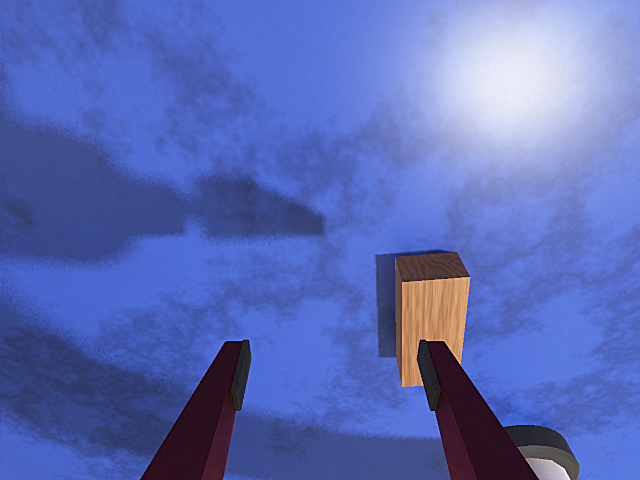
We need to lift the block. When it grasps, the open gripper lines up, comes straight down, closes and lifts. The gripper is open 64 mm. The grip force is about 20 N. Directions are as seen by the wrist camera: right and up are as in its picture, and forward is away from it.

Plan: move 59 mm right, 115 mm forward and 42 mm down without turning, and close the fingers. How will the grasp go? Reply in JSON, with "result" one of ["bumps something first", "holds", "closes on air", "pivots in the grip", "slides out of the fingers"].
{"result": "holds"}
